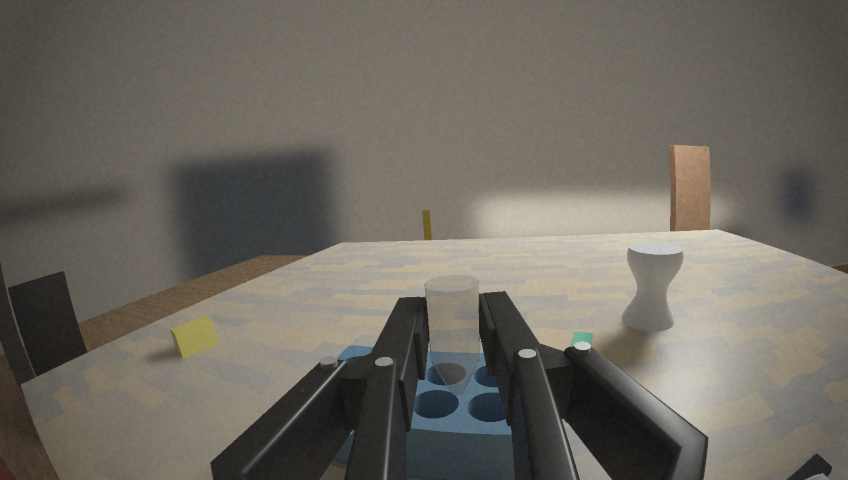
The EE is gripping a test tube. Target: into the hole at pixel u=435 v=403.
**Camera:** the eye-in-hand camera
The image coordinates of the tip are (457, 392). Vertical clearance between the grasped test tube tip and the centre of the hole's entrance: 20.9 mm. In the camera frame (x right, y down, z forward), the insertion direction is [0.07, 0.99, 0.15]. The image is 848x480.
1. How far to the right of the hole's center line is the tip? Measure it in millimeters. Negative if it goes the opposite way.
11.2
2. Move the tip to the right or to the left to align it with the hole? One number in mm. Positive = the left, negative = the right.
11.2
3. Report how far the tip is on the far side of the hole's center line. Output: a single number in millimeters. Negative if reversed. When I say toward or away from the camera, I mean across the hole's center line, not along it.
-18.7
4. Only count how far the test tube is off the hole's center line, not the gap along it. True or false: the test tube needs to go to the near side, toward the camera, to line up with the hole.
False
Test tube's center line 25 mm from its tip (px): (455, 346)
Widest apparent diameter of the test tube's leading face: 12 px
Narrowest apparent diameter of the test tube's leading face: 7 px
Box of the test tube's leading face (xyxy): [451, 389, 463, 395]
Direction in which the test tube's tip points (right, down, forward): [0.07, 0.99, 0.15]
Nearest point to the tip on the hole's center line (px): (432, 372)
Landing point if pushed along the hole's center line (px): (458, 424)
